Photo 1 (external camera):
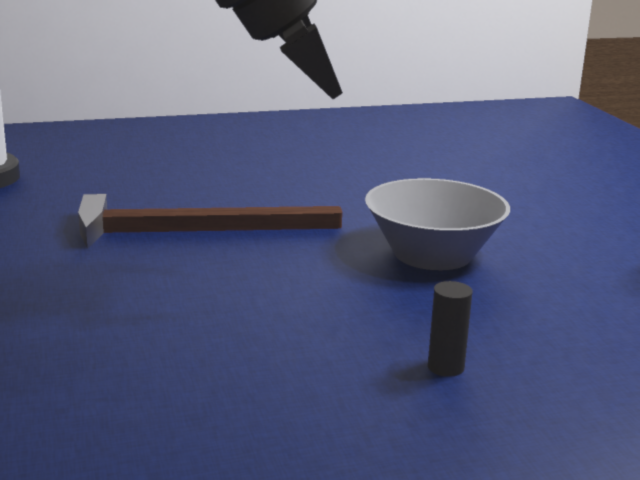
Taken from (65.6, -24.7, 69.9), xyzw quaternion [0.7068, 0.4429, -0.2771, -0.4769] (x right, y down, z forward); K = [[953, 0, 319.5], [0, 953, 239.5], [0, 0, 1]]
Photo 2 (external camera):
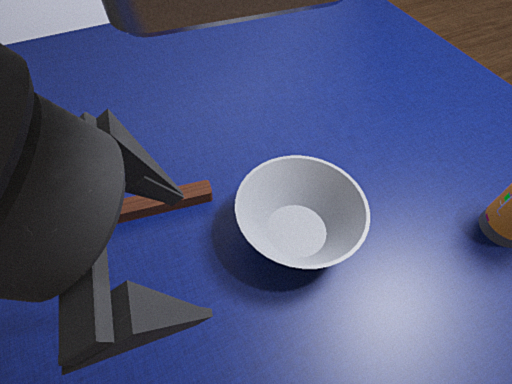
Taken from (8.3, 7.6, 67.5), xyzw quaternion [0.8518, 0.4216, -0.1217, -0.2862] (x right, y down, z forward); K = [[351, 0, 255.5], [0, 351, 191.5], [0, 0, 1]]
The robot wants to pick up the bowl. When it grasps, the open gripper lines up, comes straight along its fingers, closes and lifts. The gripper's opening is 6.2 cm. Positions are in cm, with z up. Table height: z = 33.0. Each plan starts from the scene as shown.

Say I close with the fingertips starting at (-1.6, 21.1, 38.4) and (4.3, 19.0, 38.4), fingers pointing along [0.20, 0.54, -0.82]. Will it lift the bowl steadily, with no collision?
No

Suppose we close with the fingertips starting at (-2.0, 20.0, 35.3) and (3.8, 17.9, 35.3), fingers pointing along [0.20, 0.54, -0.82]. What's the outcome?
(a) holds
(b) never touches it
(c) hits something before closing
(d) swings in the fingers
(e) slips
c
